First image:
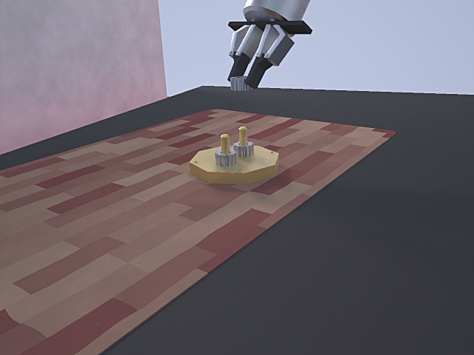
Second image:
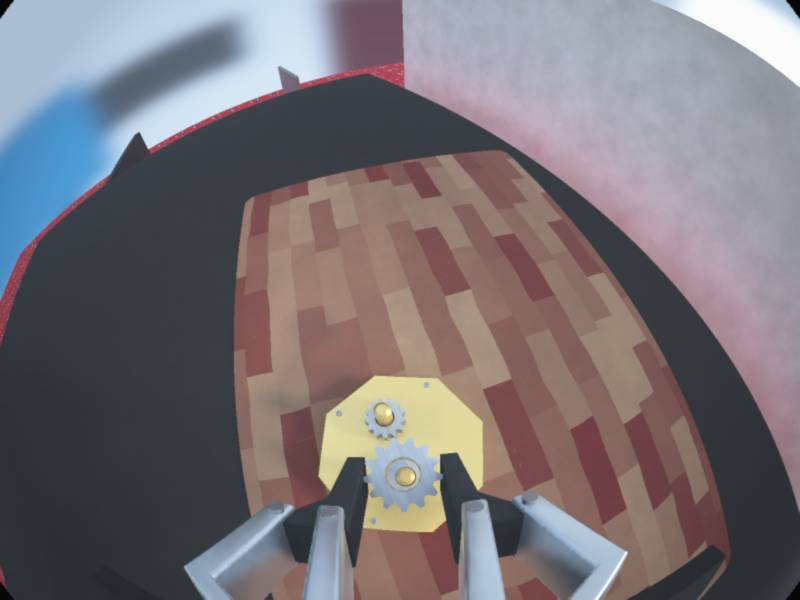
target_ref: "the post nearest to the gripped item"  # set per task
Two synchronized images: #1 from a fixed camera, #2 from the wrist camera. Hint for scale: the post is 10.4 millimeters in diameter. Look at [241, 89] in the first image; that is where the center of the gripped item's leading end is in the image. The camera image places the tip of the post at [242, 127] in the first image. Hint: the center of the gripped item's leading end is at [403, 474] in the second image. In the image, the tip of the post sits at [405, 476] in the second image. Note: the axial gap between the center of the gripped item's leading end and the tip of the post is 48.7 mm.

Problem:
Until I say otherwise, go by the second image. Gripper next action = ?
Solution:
It's lined up and straight, so slide it straight on.
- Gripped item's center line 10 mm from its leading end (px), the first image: [241, 80]
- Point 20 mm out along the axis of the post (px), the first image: [242, 111]
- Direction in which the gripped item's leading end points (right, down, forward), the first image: [0.04, 0.93, 0.36]
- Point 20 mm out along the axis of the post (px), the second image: [404, 476]
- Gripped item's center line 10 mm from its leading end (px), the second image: [403, 474]
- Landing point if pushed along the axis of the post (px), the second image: [405, 476]
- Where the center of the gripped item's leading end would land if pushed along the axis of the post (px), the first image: [242, 127]
